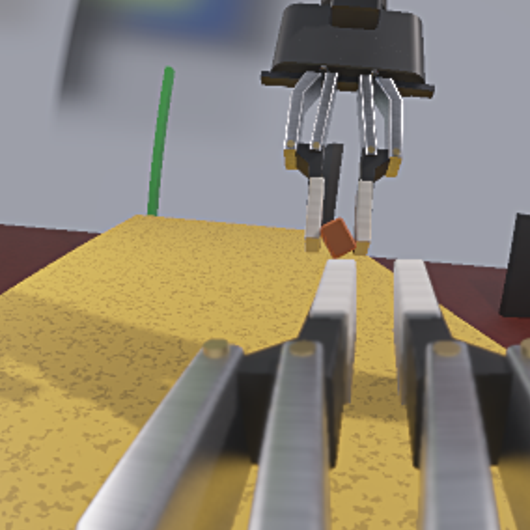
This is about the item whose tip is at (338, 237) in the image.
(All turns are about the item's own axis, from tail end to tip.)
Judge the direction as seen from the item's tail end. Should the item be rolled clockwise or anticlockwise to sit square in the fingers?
Anticlockwise
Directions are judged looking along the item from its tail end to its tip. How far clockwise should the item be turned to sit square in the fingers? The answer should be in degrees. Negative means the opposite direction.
-31.3
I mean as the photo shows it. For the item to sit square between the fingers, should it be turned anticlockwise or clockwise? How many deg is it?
Clockwise, 31.3°
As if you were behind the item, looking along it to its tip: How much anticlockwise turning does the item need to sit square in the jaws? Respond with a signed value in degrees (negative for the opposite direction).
31.3
